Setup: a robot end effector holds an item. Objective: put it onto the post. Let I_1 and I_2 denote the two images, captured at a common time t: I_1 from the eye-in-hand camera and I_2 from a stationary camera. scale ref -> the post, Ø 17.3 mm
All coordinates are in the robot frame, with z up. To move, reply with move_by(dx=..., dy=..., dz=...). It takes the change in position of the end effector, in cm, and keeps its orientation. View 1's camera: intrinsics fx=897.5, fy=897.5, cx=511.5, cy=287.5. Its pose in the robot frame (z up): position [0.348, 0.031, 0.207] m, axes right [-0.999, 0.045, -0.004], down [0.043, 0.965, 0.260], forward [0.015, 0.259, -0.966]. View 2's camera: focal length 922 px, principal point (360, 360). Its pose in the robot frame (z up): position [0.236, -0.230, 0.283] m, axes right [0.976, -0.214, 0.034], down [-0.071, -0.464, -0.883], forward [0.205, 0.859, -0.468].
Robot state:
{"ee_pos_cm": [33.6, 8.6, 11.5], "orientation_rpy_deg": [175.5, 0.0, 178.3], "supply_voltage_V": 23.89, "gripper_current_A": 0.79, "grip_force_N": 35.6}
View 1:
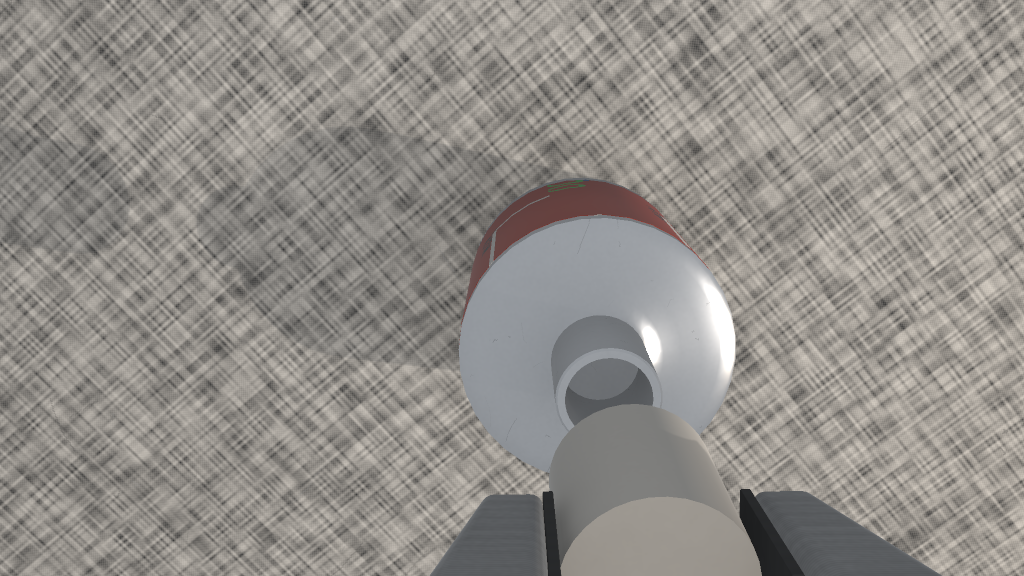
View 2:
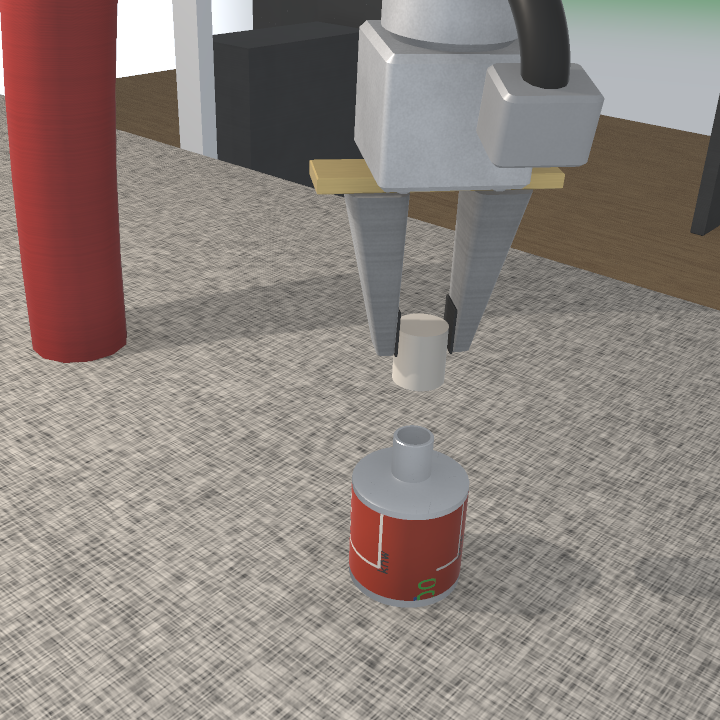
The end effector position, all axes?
[33.6, 8.6, 11.5]
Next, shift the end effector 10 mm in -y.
move_by(dx=0.0, dy=-1.0, dz=0.0)
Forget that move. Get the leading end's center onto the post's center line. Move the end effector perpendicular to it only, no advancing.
move_by(dx=0.0, dy=0.0, dz=0.0)
